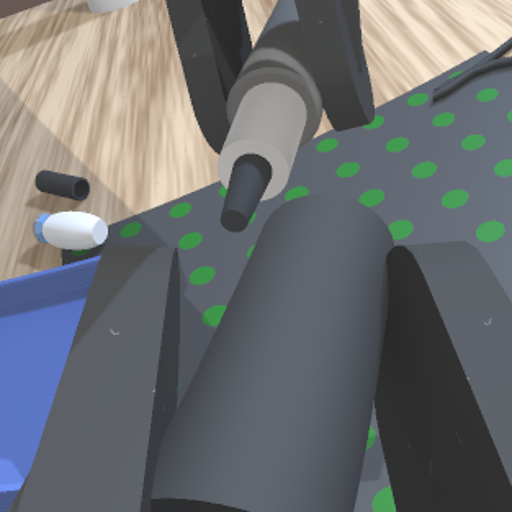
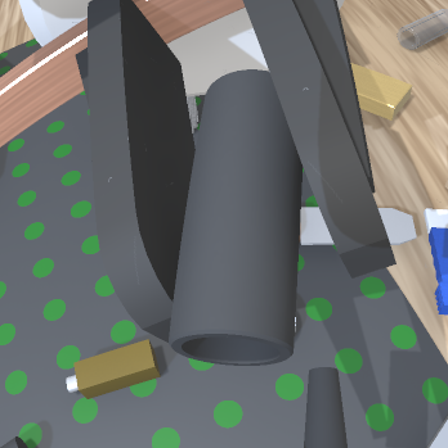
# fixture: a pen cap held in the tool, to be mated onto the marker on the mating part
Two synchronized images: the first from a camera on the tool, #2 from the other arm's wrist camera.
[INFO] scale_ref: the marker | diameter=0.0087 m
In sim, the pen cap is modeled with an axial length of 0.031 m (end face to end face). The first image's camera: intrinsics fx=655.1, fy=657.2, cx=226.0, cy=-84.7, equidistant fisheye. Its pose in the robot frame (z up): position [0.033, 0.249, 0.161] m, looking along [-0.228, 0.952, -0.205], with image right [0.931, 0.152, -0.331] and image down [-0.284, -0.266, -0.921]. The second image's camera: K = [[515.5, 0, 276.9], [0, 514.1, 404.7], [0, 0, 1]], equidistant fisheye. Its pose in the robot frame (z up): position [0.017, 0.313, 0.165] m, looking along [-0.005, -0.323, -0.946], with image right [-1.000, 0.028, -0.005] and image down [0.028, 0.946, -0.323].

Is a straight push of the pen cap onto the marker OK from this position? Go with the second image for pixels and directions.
Not yet. Swing the pen cap's back end 4.0 deg left, pivoting on its leading end. Move the pen cap 8.5 mm right and 2.8 mm closer to the camera. Then push it straight on.
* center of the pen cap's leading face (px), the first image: (327, 247)
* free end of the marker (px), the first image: (233, 221)
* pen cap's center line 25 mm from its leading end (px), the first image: (256, 475)
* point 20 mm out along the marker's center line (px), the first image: (174, 373)
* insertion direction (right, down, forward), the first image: [0.21, -0.14, 0.97]
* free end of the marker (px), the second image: (323, 370)
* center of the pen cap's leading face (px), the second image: (230, 351)
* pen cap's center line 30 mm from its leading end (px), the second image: (254, 110)
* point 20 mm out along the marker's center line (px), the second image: (315, 183)
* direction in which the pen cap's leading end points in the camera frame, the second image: [-0.06, 0.99, -0.16]
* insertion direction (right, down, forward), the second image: [0.01, 0.98, -0.19]
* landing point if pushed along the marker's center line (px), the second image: (230, 379)
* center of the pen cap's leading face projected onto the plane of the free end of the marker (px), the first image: (329, 230)
